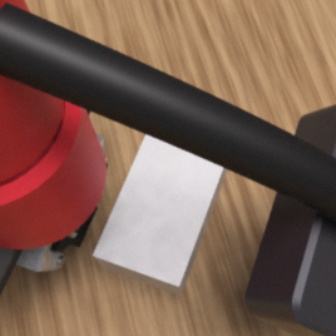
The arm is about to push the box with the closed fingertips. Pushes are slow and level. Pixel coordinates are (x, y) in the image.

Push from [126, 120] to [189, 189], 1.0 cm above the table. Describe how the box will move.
It slides, and turns clockwise by about 25° (seen from above).
